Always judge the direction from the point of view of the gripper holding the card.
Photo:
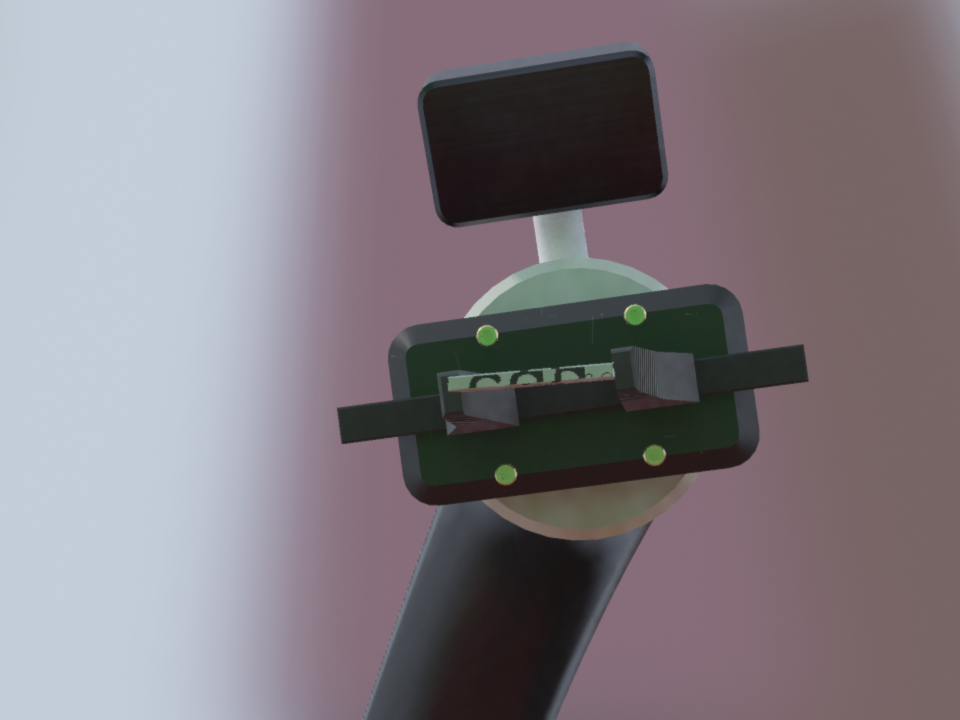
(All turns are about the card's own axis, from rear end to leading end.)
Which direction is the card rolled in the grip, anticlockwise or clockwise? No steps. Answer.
anticlockwise

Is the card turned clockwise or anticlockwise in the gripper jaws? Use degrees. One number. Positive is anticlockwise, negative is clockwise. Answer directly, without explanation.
+3
